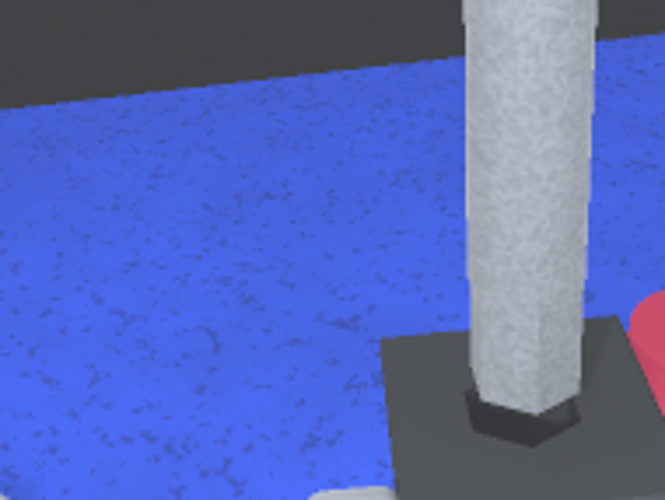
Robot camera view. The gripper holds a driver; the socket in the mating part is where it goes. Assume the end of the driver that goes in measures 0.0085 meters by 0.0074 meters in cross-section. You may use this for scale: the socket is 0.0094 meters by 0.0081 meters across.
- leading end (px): (524,384)
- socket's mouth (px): (521,406)
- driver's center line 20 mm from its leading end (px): (527,150)
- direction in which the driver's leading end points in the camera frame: [0.08, 0.91, 0.40]
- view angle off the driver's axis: 53°
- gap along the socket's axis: 1.4 mm
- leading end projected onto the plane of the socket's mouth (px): (524,398)

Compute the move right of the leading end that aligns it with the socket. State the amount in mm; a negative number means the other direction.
-0.3

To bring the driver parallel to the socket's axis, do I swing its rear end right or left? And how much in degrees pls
3° left

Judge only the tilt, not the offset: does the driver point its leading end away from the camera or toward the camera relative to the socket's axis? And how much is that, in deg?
1° toward

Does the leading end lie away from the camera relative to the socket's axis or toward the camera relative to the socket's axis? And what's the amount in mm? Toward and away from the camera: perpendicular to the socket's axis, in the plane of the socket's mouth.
0.8 mm away

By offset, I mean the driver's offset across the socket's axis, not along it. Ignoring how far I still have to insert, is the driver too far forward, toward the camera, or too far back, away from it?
It's too far back.
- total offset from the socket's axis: 0.9 mm
